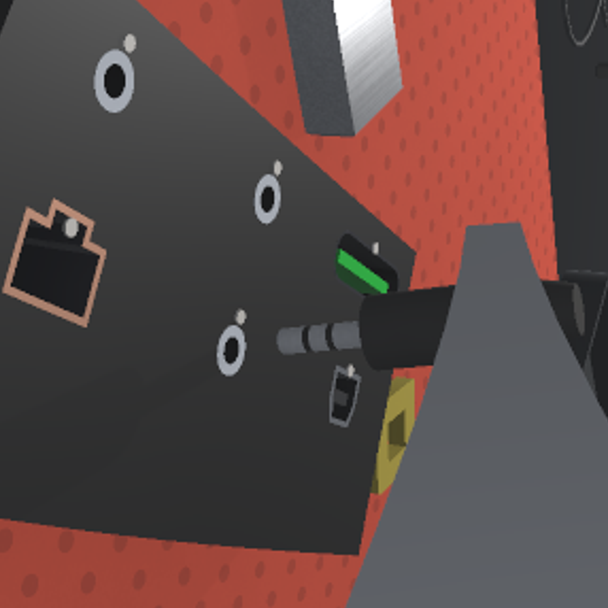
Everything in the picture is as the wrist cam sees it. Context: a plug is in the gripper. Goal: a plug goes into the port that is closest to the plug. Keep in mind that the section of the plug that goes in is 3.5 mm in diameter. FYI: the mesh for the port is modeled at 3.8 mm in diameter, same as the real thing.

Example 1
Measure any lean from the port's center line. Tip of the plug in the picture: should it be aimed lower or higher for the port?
higher
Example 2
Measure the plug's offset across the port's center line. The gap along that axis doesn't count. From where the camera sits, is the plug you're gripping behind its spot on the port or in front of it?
Behind
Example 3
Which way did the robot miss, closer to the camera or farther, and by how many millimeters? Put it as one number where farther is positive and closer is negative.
+4 mm
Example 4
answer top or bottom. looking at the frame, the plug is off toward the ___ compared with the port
top
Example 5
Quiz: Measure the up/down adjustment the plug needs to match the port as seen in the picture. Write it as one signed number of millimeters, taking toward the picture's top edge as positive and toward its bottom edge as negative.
-2 mm
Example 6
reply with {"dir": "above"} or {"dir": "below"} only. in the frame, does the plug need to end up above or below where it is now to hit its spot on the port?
{"dir": "below"}
